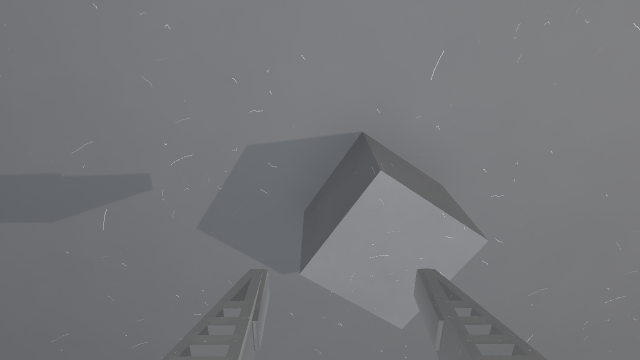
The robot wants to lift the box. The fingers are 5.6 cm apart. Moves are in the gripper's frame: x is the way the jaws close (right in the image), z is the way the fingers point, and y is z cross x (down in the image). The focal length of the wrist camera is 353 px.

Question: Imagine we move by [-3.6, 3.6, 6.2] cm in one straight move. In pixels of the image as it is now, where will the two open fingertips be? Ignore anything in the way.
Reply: [223, 264] and [319, 264]

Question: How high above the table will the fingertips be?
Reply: 10.1 cm

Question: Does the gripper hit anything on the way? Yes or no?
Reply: No

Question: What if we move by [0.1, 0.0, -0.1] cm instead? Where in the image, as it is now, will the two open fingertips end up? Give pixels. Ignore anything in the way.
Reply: [271, 284] and [418, 284]

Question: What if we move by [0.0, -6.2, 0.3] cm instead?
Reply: [260, 120] and [432, 120]

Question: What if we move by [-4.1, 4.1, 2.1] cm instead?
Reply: [192, 324] and [309, 324]
